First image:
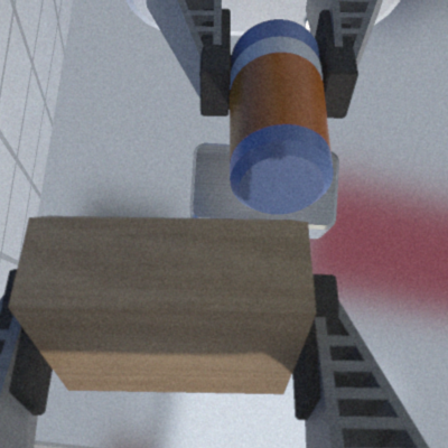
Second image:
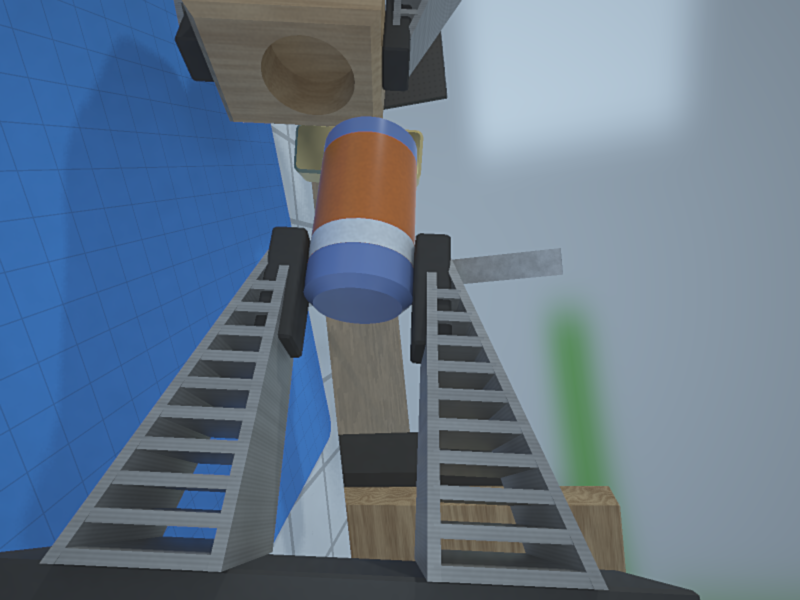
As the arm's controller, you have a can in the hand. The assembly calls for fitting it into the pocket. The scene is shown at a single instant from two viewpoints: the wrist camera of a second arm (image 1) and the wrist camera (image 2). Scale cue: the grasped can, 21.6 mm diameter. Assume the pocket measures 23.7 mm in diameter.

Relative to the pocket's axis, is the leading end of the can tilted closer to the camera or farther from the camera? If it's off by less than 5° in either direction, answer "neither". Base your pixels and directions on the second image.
neither
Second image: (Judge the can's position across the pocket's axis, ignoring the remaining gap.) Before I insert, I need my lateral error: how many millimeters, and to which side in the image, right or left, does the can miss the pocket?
17 mm, right
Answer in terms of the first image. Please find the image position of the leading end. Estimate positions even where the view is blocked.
(281, 187)
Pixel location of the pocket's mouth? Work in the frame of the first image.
(194, 270)
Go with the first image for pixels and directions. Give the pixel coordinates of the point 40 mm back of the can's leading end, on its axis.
(274, 62)
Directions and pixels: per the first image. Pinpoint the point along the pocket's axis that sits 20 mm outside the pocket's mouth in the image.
(197, 190)
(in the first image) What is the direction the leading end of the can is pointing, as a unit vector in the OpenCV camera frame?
[-0.02, 0.89, -0.45]
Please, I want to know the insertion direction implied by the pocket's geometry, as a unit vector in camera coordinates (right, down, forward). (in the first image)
[-0.02, 0.89, -0.45]
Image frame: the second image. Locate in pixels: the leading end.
(371, 145)
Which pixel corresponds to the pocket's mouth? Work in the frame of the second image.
(308, 78)
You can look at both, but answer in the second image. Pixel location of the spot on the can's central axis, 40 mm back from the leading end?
(358, 299)
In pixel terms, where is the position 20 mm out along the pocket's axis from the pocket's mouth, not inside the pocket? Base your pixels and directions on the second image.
(297, 137)
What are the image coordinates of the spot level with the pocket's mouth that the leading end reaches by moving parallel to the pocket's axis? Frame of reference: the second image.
(377, 84)
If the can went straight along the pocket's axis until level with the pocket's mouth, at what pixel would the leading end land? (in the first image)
(286, 270)
